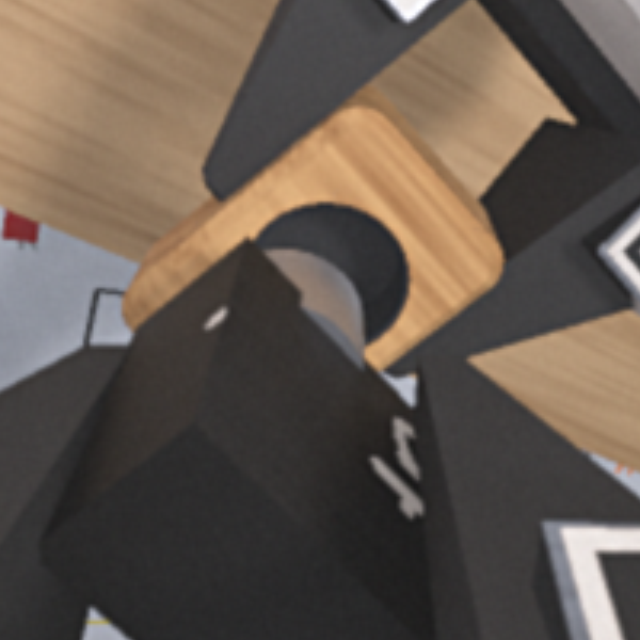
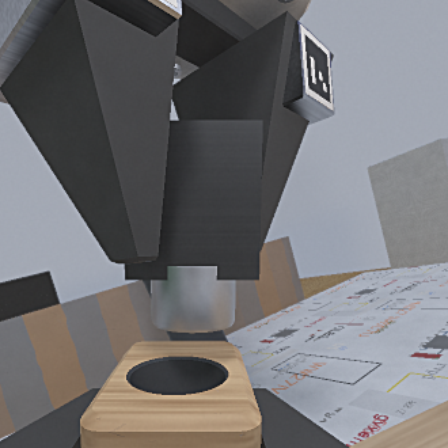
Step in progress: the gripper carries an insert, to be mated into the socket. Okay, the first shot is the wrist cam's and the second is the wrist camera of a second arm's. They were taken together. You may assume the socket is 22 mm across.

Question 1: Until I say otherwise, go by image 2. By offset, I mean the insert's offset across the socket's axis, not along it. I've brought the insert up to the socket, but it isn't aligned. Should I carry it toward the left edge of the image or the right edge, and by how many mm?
The left edge, 4 mm

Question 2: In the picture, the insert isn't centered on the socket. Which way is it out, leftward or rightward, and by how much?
Rightward, 4 mm

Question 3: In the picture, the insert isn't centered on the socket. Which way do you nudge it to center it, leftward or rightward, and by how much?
Leftward, 4 mm

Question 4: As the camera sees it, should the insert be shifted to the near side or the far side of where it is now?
the near side

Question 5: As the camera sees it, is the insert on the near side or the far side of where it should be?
the far side
